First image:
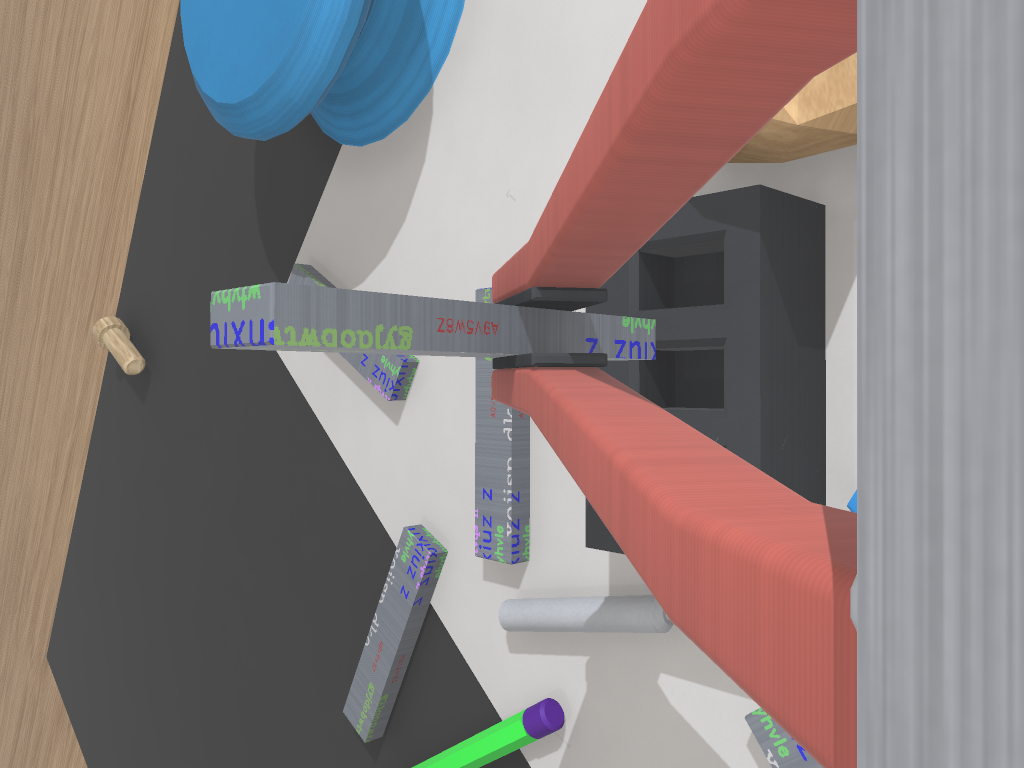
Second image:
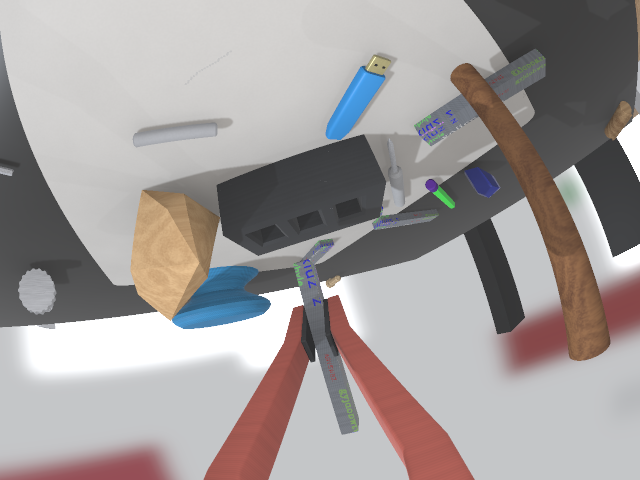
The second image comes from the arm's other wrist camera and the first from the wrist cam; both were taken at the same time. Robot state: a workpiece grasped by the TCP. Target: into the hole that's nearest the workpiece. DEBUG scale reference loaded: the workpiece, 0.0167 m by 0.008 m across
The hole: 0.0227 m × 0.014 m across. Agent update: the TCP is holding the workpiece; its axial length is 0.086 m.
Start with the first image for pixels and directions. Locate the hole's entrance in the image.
(675, 378)
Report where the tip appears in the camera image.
(622, 341)
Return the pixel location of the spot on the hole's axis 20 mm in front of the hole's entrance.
(619, 378)
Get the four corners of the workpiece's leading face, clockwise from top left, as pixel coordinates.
(592, 325), (654, 321), (654, 357), (592, 359)
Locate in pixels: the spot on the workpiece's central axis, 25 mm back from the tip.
(541, 335)
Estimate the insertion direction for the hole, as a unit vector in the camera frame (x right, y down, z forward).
[0.72, 0.00, 0.69]
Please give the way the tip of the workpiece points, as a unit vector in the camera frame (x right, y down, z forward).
[0.70, 0.00, 0.71]
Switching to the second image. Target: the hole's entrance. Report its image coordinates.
(308, 223)
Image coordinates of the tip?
(304, 264)
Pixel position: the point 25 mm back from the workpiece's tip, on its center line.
(317, 312)
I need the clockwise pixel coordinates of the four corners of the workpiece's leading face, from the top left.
(294, 263), (308, 258), (314, 265), (301, 269)
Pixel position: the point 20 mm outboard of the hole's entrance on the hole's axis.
(319, 258)
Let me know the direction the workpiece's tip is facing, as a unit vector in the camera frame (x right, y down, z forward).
[-0.26, -0.91, 0.32]
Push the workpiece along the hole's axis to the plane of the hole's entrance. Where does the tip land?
(294, 227)
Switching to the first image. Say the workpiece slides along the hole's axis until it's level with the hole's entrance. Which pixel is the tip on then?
(680, 344)
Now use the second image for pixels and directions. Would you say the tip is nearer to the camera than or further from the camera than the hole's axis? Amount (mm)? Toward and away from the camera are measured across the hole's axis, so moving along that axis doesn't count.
nearer, 0.5 mm
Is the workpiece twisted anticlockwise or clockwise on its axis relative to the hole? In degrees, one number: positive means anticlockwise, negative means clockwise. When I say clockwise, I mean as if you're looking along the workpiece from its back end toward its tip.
0
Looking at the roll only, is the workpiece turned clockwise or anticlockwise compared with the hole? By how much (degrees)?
0°
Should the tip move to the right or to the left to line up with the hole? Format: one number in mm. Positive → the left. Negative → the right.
-7.8
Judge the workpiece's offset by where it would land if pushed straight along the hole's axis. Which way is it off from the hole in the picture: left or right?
Left
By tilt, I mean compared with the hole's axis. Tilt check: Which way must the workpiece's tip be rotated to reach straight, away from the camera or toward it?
The tip must be rotated 2° toward the camera.
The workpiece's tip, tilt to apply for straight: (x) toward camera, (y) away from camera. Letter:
x
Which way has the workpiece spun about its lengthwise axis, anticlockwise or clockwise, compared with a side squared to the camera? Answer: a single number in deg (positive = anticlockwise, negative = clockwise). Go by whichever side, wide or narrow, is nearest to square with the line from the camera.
9
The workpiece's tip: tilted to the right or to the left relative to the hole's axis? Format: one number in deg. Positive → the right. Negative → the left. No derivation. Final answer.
0
